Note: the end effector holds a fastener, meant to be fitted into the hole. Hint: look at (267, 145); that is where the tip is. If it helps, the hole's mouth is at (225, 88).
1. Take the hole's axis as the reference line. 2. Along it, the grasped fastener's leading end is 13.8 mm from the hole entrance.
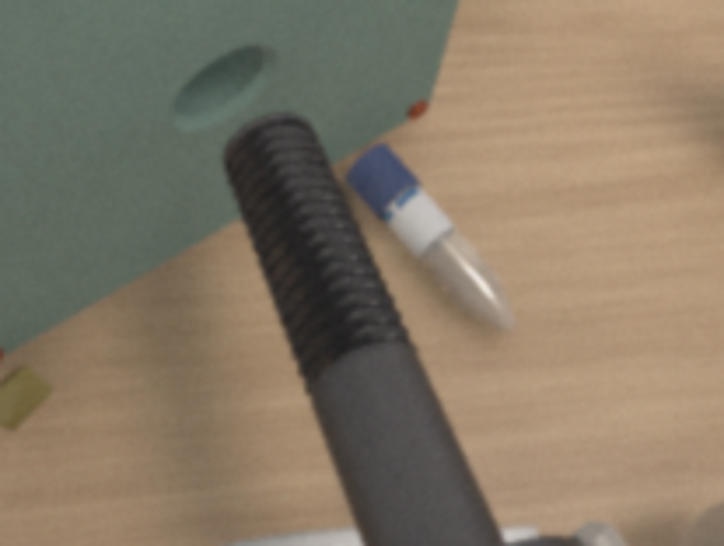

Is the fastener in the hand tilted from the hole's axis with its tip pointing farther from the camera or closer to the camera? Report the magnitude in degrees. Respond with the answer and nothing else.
Farther, 16.5 deg

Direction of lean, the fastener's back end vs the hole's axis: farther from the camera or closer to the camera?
Closer

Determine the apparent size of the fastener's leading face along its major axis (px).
91 px

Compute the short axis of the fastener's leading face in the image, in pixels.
57 px

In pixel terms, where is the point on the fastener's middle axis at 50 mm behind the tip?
(360, 367)

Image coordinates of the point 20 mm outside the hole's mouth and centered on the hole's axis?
(277, 165)

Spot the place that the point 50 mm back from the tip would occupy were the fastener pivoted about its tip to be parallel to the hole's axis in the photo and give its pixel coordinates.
(417, 363)

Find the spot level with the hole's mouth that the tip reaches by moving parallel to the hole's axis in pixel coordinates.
(232, 93)
